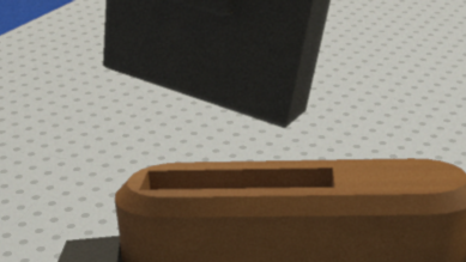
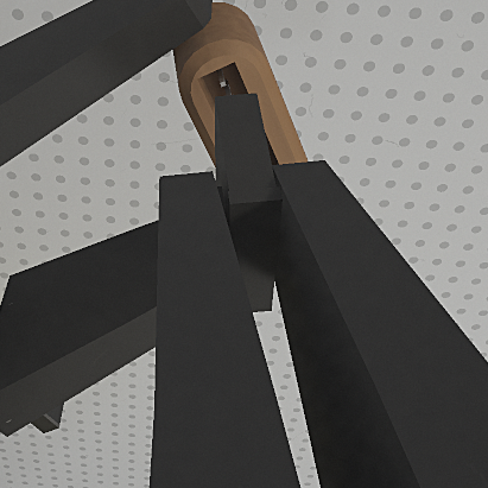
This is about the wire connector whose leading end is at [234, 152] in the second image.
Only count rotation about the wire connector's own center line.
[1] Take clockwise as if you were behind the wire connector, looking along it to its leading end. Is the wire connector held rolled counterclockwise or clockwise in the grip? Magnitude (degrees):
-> Counterclockwise, 0.2°

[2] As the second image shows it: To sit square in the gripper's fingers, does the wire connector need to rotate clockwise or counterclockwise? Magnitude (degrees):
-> Clockwise, 0.2°
